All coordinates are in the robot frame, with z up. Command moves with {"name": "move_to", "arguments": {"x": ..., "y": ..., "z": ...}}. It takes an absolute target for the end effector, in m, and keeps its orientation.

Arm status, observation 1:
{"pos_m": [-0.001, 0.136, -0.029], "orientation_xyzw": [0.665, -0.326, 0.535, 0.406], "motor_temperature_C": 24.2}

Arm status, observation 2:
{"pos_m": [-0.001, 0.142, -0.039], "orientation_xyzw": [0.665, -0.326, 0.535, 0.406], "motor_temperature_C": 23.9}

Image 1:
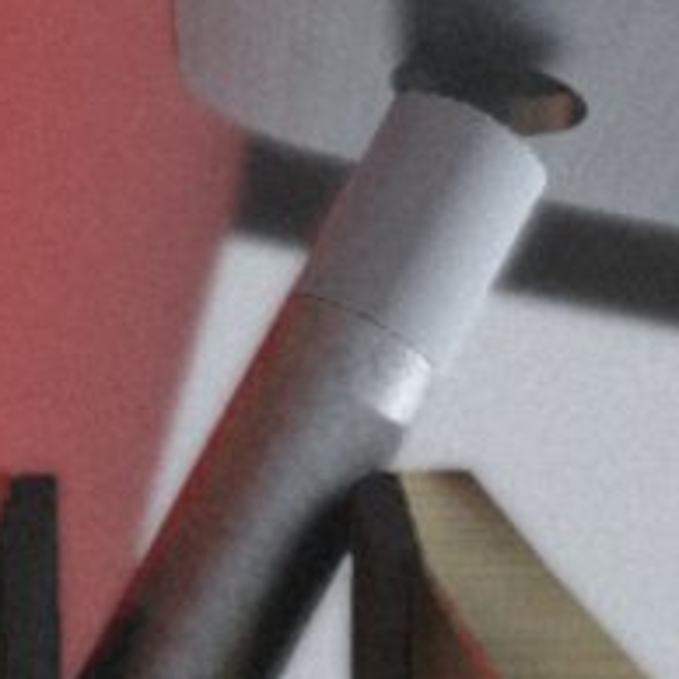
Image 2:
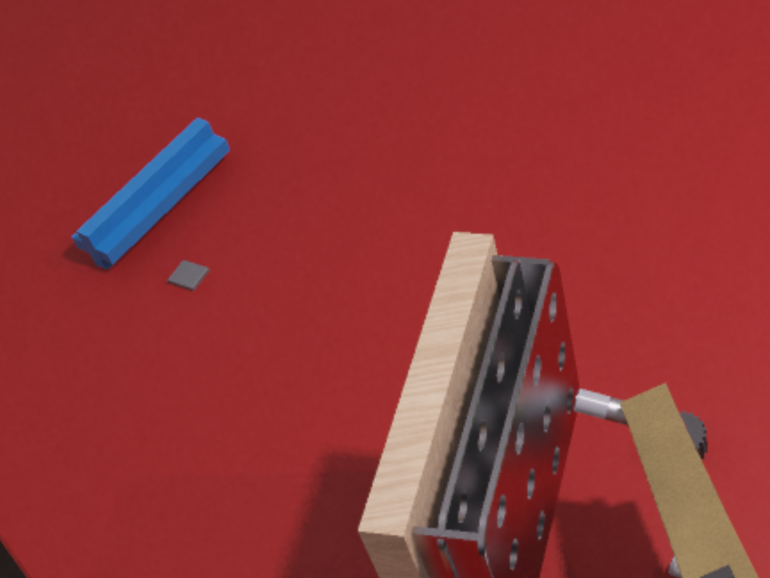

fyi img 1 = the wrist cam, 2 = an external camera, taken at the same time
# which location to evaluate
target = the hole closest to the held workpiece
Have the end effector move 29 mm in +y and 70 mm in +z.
{"name": "move_to", "arguments": {"x": -0.001, "y": 0.171, "z": 0.031}}
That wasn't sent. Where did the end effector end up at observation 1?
[-0.001, 0.136, -0.029]
